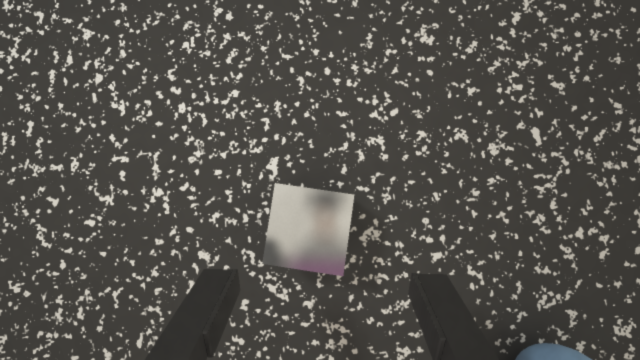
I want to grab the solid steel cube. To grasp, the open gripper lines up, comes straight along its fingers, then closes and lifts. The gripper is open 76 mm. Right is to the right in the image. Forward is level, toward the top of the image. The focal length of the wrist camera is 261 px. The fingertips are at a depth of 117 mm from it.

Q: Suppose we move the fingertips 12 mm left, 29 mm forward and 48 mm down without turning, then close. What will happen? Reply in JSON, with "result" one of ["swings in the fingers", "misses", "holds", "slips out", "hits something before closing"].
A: {"result": "holds"}

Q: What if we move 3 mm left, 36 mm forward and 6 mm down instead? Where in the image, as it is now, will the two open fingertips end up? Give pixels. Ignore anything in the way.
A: [238, 199] and [395, 202]

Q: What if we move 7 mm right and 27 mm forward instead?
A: [256, 219] and [424, 222]

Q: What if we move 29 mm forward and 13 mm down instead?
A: [249, 213] and [399, 216]

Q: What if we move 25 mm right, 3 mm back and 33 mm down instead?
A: [302, 268] and [436, 271]

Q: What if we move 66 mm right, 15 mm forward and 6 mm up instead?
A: [388, 248] and [570, 252]

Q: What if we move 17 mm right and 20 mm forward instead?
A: [278, 235] and [447, 238]

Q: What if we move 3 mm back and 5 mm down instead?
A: [242, 282] and [406, 286]

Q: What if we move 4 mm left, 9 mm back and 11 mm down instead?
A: [238, 291] and [394, 295]
